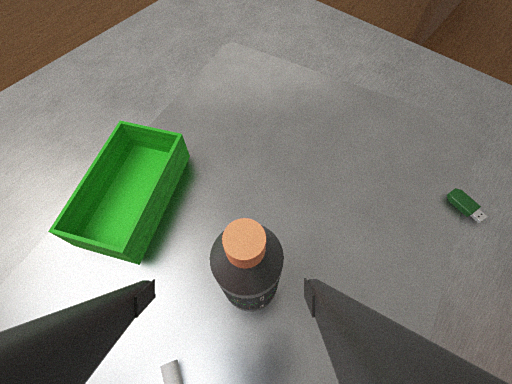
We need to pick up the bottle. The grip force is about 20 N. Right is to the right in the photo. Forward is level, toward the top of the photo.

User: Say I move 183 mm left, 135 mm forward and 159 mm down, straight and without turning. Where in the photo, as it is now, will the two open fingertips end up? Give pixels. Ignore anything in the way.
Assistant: [61, 194] and [120, 194]

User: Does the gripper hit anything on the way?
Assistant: Yes.

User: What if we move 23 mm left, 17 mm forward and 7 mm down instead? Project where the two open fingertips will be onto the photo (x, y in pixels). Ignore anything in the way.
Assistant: [120, 257] and [254, 256]

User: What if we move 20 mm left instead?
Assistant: [113, 288] and [260, 287]

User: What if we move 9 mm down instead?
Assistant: [161, 291] and [301, 290]
